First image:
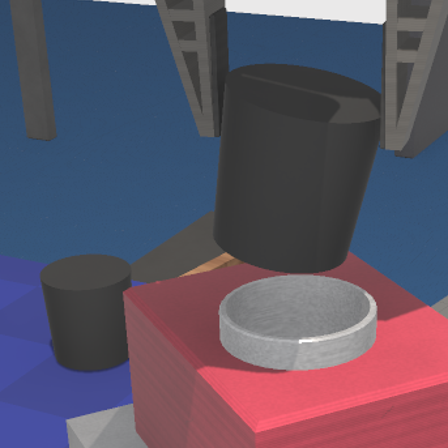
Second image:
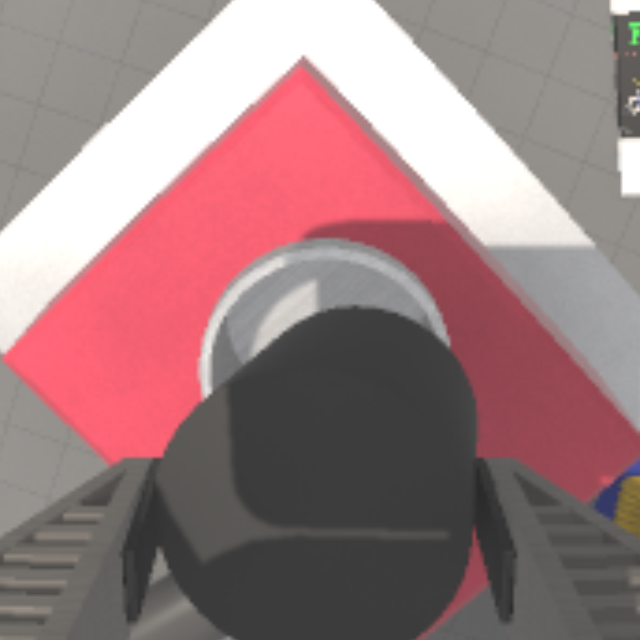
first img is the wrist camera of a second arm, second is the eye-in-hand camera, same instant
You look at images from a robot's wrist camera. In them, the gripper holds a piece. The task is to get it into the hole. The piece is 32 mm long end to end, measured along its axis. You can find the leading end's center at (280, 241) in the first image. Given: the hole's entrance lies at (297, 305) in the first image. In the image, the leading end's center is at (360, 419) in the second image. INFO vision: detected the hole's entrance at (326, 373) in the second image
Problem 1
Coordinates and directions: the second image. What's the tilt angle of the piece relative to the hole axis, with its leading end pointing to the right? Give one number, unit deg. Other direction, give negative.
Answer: +10.9
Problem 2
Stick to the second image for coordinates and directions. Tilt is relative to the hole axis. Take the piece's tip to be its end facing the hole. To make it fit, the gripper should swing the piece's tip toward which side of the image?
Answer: Left
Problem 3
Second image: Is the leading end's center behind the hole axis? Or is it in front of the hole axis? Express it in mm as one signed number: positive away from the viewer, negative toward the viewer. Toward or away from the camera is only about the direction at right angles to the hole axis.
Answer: +2.1
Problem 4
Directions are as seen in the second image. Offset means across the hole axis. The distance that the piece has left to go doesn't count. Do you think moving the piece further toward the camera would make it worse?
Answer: No
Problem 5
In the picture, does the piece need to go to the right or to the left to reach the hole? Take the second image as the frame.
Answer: It needs to go to the left.
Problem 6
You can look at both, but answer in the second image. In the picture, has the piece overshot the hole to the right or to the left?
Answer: It has overshot to the right.
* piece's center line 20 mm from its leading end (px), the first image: (296, 150)
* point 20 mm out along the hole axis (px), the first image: (296, 215)
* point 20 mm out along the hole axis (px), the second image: (327, 423)
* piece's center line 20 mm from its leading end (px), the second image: (331, 480)
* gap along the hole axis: 13.3 mm
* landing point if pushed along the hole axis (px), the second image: (357, 387)
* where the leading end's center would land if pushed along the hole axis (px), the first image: (281, 299)
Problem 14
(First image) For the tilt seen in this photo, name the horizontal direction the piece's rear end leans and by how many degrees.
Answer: Right, 10.5°
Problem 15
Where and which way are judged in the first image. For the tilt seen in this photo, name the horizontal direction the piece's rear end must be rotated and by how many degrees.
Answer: Left, 10.5°
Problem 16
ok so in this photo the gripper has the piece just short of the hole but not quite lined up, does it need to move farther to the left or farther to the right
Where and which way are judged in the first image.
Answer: farther to the right
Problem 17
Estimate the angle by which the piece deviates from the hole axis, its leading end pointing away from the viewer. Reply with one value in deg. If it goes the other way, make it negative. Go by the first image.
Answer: +3.0
